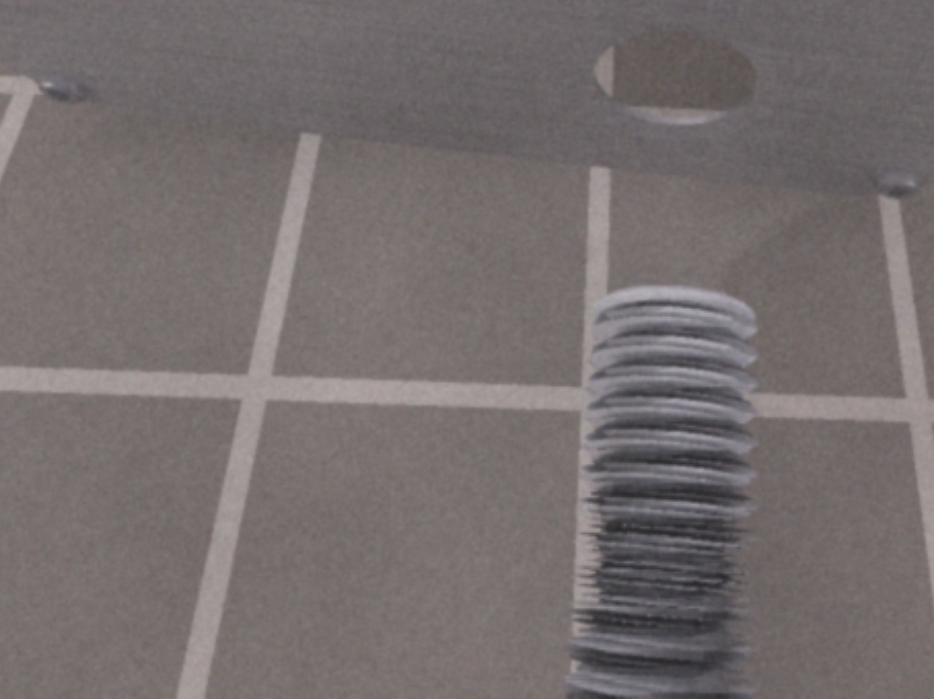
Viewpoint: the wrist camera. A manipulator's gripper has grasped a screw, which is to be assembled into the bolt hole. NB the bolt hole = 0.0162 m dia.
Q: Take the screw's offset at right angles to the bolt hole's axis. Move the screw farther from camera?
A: No

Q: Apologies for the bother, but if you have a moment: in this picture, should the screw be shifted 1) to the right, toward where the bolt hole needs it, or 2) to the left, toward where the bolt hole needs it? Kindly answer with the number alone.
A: 2
